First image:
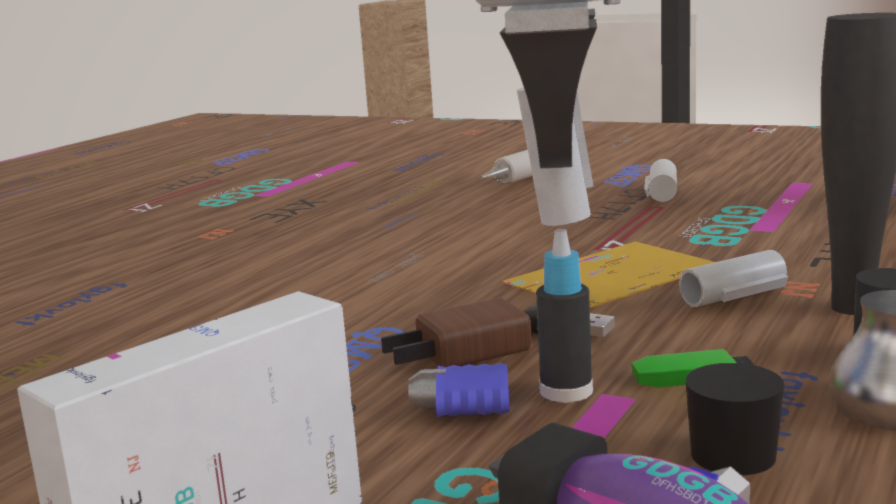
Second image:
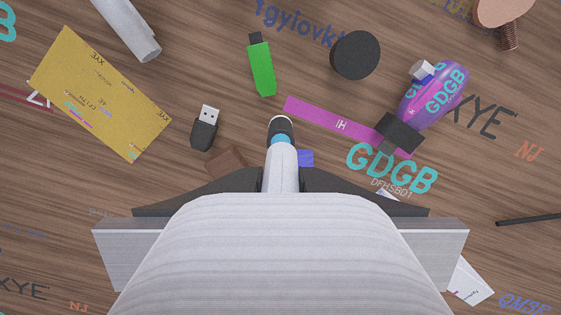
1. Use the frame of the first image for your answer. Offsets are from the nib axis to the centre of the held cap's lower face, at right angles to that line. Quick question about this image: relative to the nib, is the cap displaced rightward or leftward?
It's displaced rightward.
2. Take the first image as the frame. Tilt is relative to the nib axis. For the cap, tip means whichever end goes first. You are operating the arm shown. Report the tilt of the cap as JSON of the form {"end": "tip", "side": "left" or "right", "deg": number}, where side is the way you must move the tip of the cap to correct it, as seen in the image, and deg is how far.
{"end": "tip", "side": "left", "deg": 8}
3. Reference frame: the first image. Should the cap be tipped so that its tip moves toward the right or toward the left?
Its tip should move toward the left.
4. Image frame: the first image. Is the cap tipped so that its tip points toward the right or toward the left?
Its tip points toward the right.
